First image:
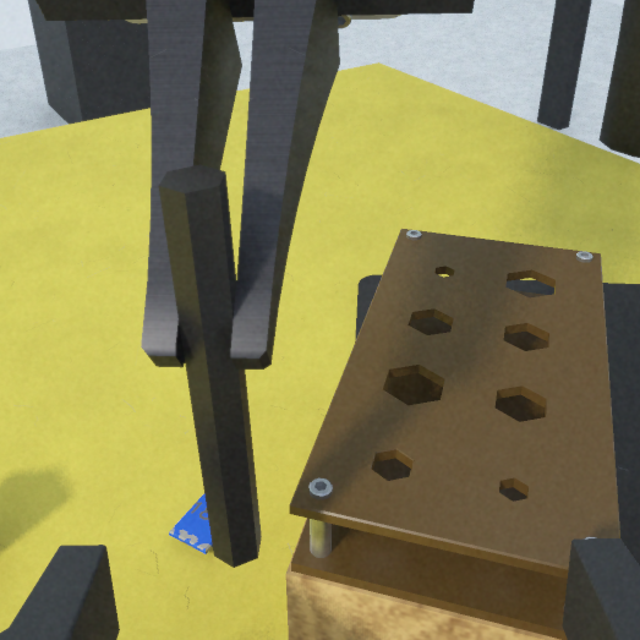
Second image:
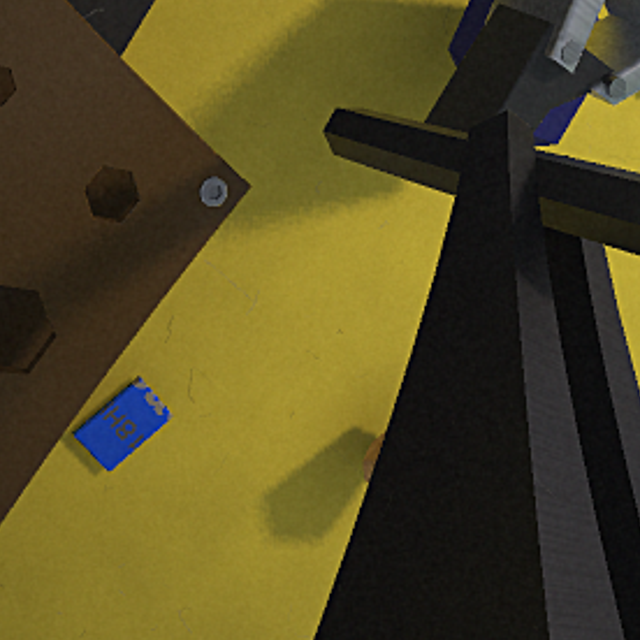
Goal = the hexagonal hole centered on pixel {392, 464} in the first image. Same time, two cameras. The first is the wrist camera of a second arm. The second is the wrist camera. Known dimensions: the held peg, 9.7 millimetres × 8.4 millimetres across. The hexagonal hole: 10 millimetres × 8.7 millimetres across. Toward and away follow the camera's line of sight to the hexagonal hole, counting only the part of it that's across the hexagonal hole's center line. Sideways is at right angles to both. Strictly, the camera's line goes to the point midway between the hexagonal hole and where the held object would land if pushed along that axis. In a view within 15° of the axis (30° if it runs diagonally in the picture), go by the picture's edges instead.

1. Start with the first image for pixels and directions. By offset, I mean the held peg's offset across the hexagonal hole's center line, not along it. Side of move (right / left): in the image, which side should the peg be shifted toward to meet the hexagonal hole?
Right
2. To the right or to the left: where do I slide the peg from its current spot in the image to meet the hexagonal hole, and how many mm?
To the right, 32.0 mm
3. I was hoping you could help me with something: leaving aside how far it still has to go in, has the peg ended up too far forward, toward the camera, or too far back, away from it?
forward
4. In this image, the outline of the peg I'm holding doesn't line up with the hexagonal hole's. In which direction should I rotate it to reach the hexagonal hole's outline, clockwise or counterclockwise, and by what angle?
Clockwise, 11.6°.
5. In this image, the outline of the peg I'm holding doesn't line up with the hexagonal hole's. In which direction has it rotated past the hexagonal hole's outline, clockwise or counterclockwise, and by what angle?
Counterclockwise, 11.6°.
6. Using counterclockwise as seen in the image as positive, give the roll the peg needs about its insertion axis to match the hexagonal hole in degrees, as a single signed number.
-11.6
